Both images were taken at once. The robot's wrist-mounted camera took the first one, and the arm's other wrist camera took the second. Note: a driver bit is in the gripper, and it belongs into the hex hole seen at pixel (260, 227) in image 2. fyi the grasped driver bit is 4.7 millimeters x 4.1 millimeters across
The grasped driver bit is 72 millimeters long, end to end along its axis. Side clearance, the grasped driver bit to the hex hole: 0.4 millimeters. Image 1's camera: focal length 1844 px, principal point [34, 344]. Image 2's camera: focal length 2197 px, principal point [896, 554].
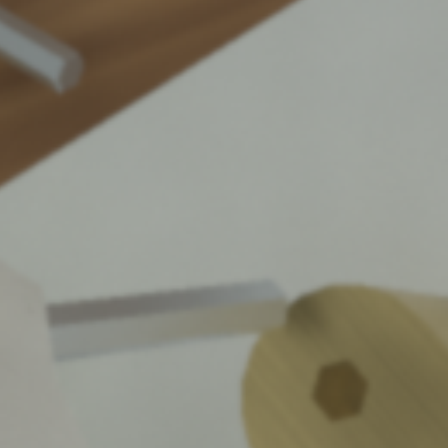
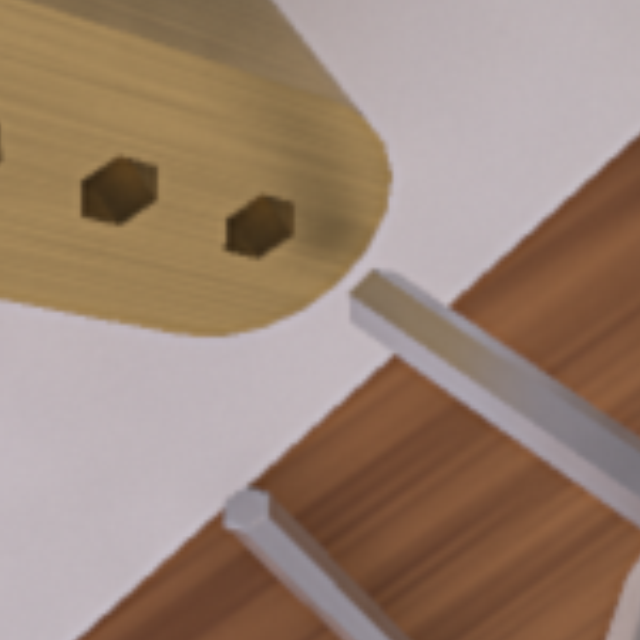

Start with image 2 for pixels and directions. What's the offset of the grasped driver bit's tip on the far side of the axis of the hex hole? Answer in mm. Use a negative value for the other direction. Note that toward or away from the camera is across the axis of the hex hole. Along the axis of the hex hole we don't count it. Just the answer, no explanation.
+8.1
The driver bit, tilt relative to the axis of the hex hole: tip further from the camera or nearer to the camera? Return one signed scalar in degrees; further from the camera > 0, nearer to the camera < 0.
+5
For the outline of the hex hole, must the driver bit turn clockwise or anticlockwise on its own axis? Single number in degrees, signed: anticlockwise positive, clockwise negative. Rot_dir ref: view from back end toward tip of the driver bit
-3
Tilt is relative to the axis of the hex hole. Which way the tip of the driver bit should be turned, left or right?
It should be turned to the right.
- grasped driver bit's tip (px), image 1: [271, 305]
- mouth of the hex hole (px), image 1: [340, 390]
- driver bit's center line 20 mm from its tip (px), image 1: [103, 326]
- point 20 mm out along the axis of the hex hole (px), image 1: [221, 385]
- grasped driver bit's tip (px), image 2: [371, 295]
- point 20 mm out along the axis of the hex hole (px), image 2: [402, 424]
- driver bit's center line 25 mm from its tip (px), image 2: [613, 463]
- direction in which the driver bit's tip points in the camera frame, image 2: [-0.73, -0.48, 0.48]
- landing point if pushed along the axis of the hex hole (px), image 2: [350, 267]
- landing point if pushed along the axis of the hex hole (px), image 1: [288, 307]
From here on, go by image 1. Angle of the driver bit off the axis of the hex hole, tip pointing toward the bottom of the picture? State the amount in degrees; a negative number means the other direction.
-9
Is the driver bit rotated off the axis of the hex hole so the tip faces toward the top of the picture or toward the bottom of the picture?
up
